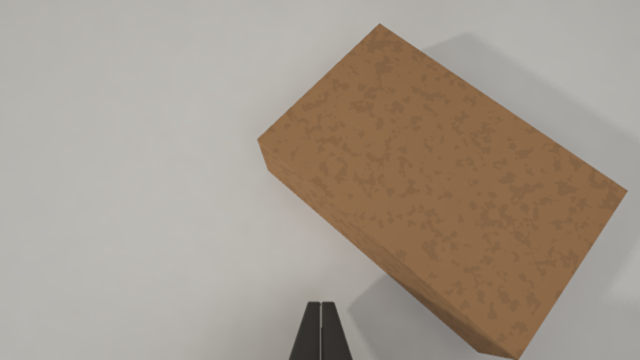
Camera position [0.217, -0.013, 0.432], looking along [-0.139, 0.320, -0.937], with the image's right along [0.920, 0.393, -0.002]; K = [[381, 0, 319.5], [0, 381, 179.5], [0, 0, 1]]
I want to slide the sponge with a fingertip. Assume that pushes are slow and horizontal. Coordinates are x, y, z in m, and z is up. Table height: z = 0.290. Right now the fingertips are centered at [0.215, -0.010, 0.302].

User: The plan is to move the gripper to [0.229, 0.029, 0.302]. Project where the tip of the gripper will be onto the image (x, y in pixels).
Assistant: [400, 218]

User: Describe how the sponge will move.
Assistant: It slides along with almost no turn.
